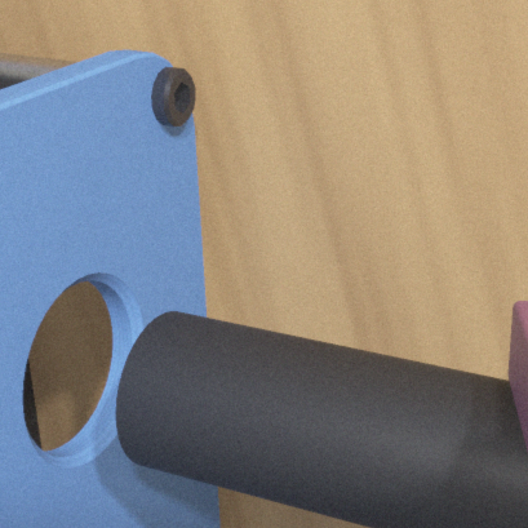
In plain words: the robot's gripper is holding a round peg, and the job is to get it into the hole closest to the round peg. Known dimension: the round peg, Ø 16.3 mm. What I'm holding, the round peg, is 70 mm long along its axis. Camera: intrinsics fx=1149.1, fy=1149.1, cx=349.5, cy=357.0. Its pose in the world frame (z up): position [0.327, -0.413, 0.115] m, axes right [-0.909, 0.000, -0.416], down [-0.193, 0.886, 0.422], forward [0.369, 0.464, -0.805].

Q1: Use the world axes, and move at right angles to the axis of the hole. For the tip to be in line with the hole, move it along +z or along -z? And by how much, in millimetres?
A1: 0 mm
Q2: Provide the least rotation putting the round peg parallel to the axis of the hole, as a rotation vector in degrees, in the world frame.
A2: [0, 0, 0]
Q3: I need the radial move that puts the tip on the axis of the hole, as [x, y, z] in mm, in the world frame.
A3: [0.0, 0.0, 0.0]
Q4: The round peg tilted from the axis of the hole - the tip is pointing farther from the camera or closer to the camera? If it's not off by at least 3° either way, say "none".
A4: none
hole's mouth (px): (88, 371)
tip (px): (162, 388)
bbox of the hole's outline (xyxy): [29, 282, 139, 458]
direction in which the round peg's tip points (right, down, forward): [-0.91, -0.19, 0.37]
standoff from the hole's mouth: 9 mm
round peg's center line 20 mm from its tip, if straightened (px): (337, 430)
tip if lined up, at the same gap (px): (162, 388)
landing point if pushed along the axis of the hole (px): (88, 371)
